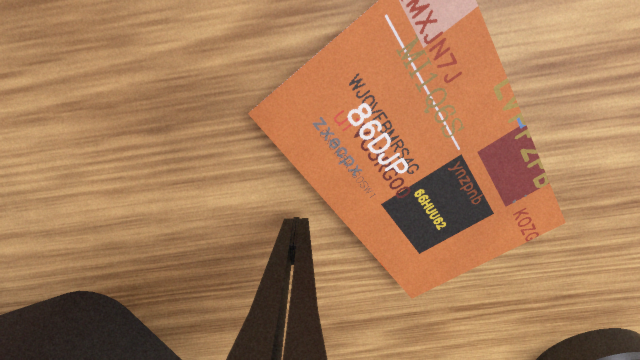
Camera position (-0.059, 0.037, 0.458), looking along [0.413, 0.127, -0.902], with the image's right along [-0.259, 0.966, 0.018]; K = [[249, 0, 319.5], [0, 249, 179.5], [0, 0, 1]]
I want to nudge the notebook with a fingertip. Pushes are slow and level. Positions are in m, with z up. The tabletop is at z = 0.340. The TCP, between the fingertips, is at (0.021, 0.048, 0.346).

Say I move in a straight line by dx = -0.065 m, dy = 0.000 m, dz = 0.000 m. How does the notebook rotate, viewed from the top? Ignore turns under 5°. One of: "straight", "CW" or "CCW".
CW

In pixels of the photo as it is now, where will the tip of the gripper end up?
(330, 105)

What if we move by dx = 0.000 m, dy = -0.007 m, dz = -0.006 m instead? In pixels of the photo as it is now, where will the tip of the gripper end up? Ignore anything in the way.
(284, 216)
